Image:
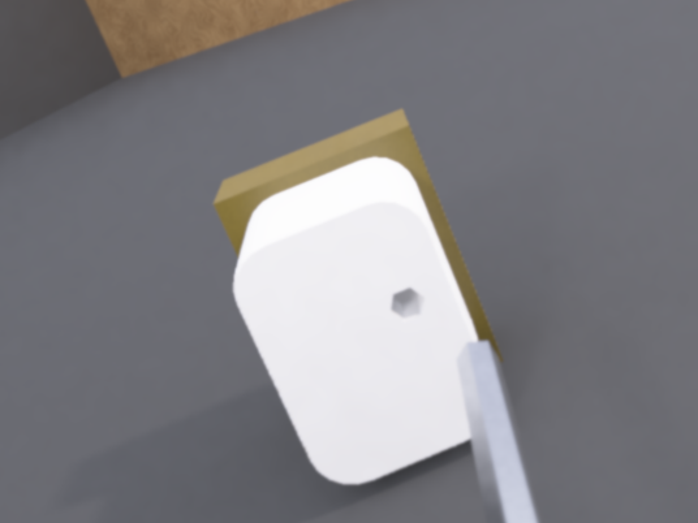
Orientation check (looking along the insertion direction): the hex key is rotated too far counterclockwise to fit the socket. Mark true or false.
False
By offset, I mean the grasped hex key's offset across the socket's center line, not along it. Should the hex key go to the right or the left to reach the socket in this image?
The left
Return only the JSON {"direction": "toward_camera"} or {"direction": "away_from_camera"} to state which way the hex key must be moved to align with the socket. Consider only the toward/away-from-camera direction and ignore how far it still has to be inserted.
{"direction": "away_from_camera"}
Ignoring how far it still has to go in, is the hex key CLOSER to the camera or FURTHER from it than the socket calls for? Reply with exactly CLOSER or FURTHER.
CLOSER
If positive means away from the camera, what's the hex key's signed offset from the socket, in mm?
-4.2 mm
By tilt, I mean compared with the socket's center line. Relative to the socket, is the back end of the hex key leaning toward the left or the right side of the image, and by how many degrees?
Toward the left side, 3 degrees
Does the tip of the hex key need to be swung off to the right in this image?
No.
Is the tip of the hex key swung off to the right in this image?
Yes.
